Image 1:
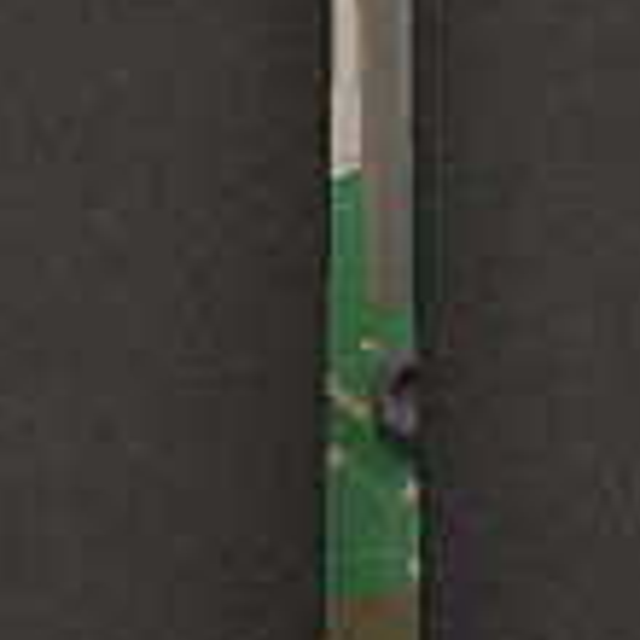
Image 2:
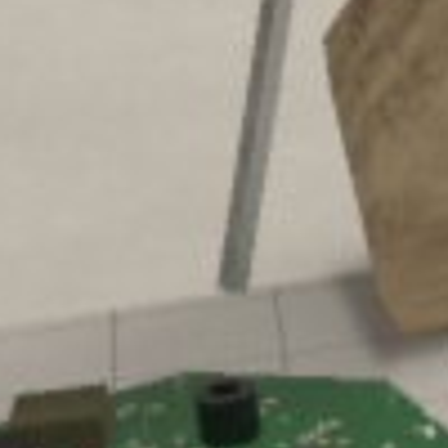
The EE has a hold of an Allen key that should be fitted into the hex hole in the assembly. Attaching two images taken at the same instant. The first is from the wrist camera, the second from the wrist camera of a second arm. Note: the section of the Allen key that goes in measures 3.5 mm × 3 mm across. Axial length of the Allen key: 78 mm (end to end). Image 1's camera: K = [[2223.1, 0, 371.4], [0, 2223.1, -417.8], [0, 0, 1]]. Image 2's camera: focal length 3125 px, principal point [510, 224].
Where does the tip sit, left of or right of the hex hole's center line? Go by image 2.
right

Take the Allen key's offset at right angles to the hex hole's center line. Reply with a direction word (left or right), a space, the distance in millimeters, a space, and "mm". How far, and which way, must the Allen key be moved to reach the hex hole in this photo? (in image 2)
left 2.4 mm

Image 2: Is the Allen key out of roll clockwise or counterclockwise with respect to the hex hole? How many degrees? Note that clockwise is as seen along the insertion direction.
Unclear from this view: somewhere between 30.0° clockwise and 2.0° clockwise. I'd look again from closer, or from another side.

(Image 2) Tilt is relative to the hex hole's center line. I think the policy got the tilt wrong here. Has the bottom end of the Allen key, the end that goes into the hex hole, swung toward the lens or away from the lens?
away

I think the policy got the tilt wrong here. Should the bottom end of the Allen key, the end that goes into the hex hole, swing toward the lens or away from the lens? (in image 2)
toward

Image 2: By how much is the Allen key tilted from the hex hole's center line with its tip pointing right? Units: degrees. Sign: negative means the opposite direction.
-16.4

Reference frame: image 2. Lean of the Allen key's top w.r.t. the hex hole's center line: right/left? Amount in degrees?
right, 16.4°

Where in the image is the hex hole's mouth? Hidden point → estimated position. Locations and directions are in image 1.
[416, 387]

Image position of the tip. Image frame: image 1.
[392, 295]

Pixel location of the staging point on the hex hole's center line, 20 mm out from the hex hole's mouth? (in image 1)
[419, 262]

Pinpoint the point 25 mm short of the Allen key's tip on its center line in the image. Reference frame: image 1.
[385, 14]

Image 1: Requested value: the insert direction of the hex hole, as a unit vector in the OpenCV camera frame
[0.01, 0.66, 0.75]

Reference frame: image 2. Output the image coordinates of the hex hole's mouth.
[224, 389]

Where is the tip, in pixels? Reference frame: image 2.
[232, 288]

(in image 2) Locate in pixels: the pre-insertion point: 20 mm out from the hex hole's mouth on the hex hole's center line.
[194, 206]

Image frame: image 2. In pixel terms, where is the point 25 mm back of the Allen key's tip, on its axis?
[268, 56]

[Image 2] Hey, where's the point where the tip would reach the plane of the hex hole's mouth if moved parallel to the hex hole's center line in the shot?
[246, 381]

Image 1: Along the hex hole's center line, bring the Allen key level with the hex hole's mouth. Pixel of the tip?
[392, 357]
